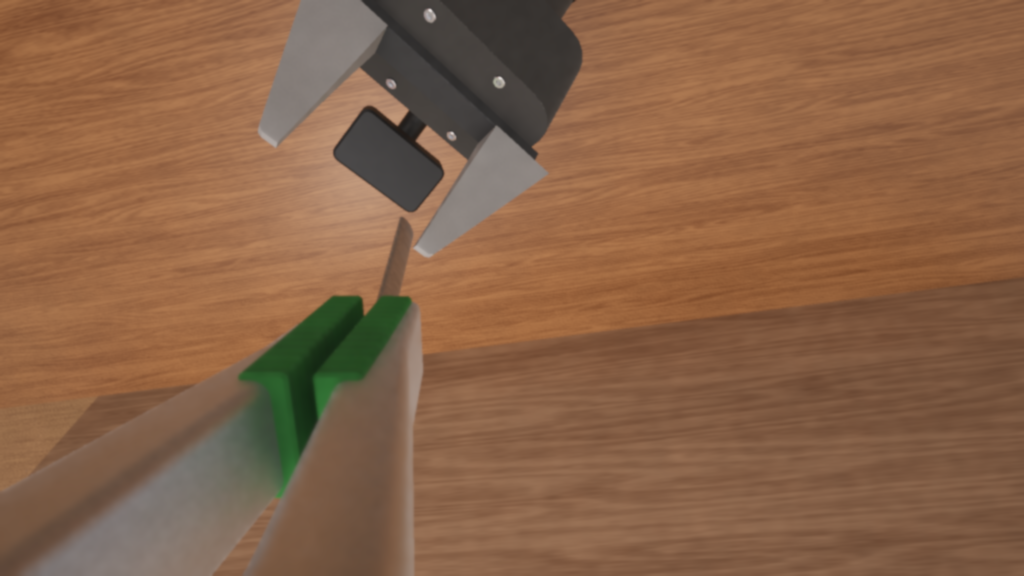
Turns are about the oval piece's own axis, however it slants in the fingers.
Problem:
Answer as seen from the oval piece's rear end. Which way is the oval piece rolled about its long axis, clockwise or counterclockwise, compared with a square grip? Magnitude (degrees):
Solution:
Counterclockwise, 15°
